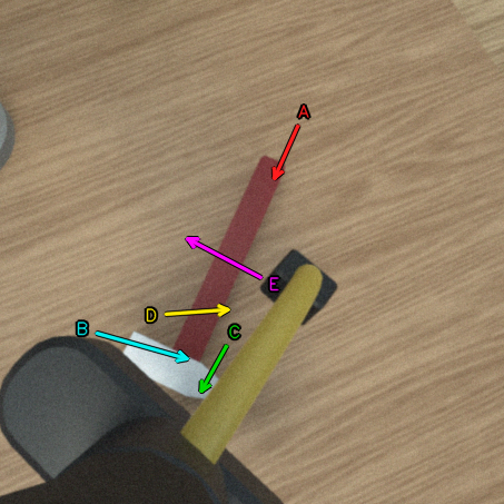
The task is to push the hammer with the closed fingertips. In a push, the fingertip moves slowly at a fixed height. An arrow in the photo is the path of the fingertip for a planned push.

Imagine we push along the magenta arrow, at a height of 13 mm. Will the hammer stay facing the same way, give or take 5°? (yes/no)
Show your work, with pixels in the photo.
The push goes from (260, 277) to (187, 238).
In the photo, it goes mostly left.
The center of mass is at (181, 356).
The push's line passes above the center of mass.
Pushing left, above the center of mass, turns it counterclockwise.
Answer: no
